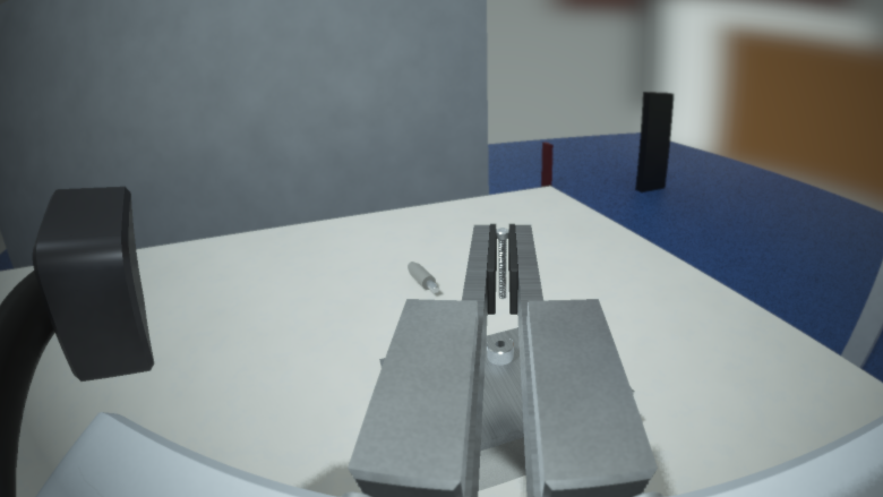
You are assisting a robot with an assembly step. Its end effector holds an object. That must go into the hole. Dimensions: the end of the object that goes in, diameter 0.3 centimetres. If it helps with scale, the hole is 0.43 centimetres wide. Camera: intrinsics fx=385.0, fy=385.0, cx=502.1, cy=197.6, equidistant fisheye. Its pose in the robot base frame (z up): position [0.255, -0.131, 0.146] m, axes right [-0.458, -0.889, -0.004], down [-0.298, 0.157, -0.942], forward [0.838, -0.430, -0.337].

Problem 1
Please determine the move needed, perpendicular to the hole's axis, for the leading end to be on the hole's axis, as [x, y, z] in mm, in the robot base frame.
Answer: [2.9, -0.4, 0.0]
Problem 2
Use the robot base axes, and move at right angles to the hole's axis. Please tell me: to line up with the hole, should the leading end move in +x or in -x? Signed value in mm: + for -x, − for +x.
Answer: -2.9
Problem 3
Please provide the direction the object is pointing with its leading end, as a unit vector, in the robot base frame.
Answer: [0.00, 0.00, -1.00]
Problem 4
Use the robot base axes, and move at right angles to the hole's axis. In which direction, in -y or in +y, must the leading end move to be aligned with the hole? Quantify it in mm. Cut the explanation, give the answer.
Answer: -y, 0.4 mm
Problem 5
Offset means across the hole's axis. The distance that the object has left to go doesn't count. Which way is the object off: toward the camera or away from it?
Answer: Toward the camera, 2.7 mm.
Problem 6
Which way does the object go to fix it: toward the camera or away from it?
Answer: Away from the camera, 2.7 mm.
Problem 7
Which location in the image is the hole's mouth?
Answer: (500, 343)
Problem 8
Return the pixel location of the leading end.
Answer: (502, 297)
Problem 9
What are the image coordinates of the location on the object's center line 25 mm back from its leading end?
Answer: (502, 236)
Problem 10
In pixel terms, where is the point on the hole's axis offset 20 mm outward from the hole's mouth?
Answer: (500, 305)
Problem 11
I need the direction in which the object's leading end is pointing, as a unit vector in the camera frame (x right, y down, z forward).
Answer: [0.00, 0.94, 0.34]
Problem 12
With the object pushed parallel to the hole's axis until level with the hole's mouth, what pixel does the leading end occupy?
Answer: (502, 348)
